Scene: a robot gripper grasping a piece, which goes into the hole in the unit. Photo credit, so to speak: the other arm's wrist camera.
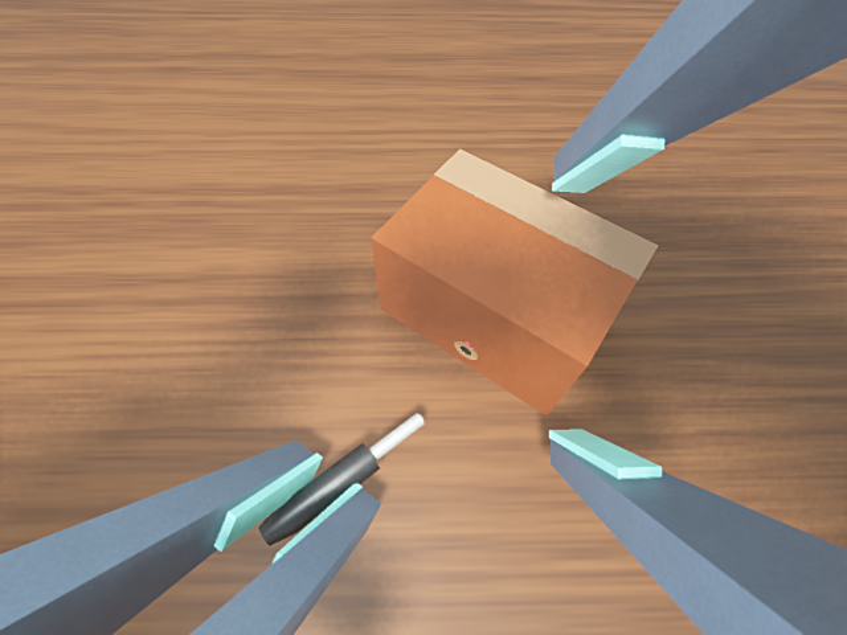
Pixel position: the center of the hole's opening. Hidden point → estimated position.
(465, 350)
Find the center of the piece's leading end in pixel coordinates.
(422, 417)
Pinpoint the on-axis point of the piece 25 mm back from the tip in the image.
(350, 471)
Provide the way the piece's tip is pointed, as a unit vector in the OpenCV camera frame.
[0.79, -0.53, 0.31]
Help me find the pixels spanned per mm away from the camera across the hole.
1.3
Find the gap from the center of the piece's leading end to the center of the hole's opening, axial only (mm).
25.7 mm
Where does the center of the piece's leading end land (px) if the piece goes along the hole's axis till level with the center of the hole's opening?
(469, 353)
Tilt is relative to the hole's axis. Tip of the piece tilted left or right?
Right
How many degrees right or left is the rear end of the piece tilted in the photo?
16° left.
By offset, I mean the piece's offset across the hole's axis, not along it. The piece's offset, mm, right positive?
1.4 mm
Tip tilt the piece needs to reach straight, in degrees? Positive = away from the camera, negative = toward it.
+3°
